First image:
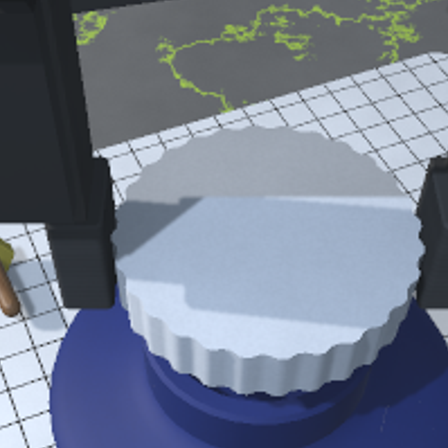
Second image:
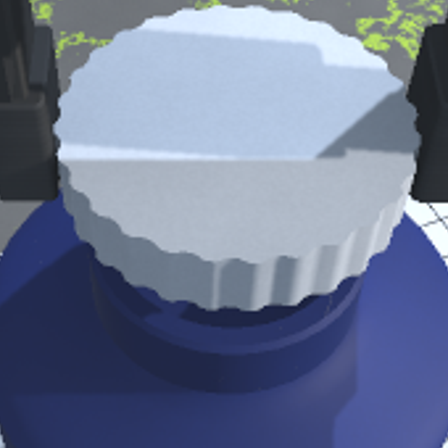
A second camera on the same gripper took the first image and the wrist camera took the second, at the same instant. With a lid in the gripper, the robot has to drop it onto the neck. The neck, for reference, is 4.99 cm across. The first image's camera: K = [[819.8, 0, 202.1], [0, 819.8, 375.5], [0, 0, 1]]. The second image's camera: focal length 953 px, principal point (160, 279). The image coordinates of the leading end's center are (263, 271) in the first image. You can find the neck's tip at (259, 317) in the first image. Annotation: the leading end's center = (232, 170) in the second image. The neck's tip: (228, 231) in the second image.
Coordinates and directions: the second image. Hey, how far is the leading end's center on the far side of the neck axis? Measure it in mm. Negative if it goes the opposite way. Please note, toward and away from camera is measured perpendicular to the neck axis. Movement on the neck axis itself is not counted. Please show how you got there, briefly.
The second image: leading end at (232, 170), neck at (228, 231)
The first image: leading end at (263, 271), neck at (259, 317)
Let g be the gap along the axis, d the offset away from the second image's camera, and s the offset to the right in the second image
s ≈ 0.0 mm
In the second image it looks 10.0 mm out along the axis: 0.64 g + 0.77 d = 10.0
In the first image it looks 8.9 mm out along the axis: 0.6 g - 0.8 d = 8.9
Solving: g = 15.2 mm, d = 0.3 mm
So: 0.3

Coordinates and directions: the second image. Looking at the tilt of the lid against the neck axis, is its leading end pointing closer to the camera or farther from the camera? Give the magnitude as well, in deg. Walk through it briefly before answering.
If it were straight, the lid would be seen about 43° from end-on
It's seen about 43° from end-on
Its upper end leans 43 - 43 = 0°
So: 0°
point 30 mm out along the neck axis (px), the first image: (267, 216)
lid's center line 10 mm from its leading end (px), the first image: (266, 235)
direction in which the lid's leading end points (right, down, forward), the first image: [0.01, 0.54, 0.84]
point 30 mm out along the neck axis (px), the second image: (237, 105)
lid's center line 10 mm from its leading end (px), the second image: (235, 126)
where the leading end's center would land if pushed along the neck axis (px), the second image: (228, 230)
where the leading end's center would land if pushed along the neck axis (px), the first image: (259, 318)
